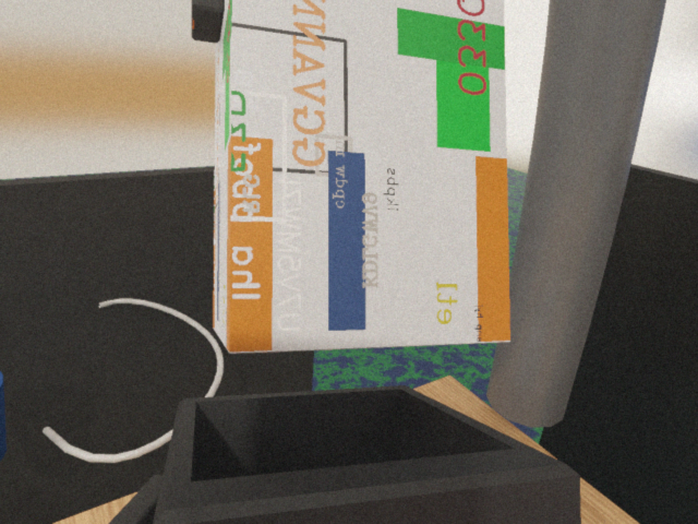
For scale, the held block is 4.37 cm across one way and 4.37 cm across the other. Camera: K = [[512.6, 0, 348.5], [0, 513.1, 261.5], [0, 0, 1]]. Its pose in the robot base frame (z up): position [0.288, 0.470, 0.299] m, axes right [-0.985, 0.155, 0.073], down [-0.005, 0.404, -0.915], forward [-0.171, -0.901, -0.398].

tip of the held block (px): (339,334)
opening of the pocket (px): (328,421)
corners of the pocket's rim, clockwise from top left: (196,401), (400,389), (515,448), (190,481)
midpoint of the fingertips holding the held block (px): (339,46)
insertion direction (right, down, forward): [0.00, 1.00, -0.05]
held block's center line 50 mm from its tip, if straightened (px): (339,71)
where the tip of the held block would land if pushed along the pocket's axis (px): (339,424)
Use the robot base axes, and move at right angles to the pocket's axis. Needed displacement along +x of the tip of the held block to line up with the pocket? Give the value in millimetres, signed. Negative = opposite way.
1.8
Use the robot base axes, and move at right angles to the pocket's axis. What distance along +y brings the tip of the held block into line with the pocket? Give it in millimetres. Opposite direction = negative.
-2.6
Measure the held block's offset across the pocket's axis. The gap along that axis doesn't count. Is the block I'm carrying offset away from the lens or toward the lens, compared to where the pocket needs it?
It's offset toward the lens.
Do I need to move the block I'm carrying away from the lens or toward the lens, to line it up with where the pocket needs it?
I need to move it away from the lens.
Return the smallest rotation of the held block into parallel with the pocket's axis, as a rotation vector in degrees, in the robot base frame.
[0, 0, 0]
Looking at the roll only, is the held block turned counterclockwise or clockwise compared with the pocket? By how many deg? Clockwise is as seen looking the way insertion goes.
counterclockwise, 2 degrees
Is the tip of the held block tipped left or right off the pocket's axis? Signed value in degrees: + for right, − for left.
0
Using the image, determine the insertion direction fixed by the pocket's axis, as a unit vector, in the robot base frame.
[0.00, 0.45, -0.89]
